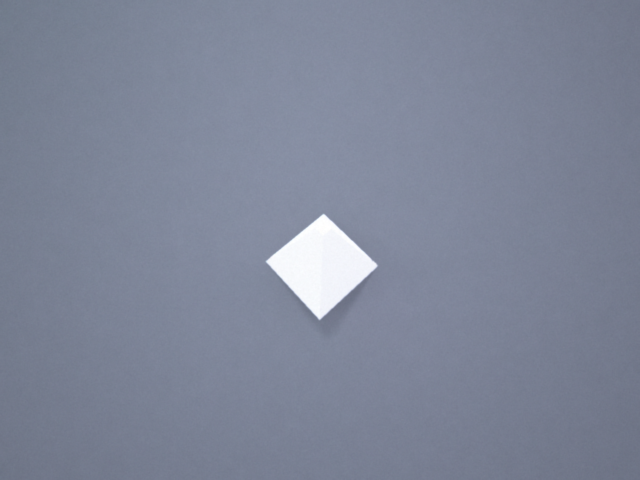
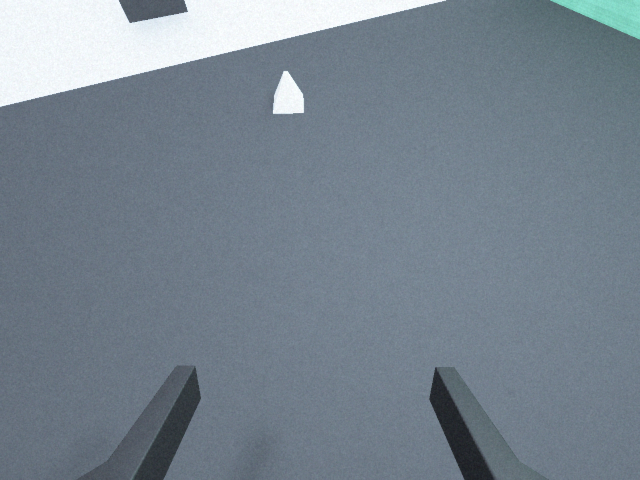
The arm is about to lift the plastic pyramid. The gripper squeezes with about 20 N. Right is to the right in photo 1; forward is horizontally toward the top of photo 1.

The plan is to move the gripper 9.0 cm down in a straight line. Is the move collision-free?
Yes
